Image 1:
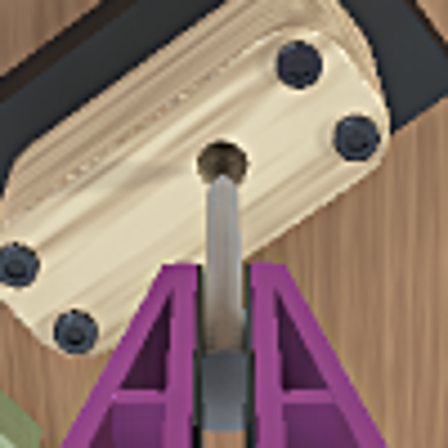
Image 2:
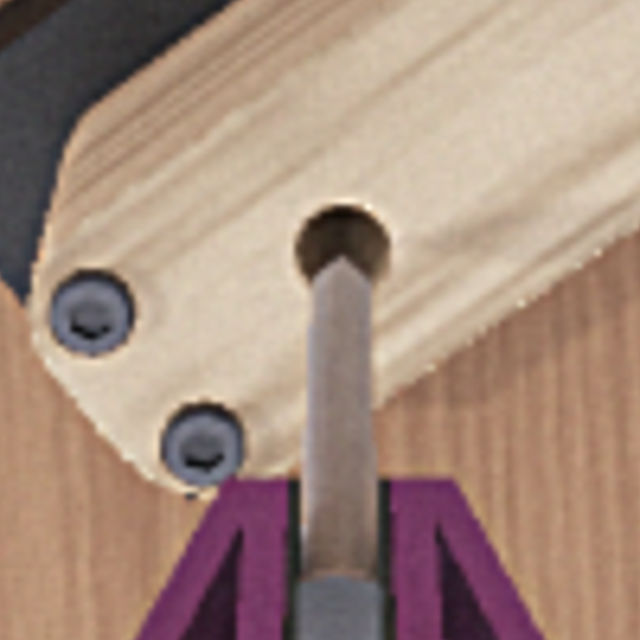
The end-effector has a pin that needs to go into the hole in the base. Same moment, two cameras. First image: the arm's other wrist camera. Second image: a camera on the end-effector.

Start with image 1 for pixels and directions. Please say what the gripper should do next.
It's lined up and straight, so push it straight in.

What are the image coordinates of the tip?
(222, 176)

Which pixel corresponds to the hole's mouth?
(221, 166)

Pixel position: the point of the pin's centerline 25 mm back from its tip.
(223, 258)

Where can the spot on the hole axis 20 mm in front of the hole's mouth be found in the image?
(221, 228)

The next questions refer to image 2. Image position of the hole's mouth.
(343, 252)

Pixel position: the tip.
(341, 261)

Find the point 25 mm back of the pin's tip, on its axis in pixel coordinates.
(340, 410)

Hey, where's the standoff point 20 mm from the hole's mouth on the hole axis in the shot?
(343, 366)

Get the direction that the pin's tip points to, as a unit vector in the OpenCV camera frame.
[0.00, -0.33, 0.94]

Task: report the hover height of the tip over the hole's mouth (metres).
0.003

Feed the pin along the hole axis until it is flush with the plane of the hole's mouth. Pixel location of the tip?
(341, 247)

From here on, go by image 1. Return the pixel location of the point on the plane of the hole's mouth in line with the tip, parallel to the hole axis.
(222, 169)

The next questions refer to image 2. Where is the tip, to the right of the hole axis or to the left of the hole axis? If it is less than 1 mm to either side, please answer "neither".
neither
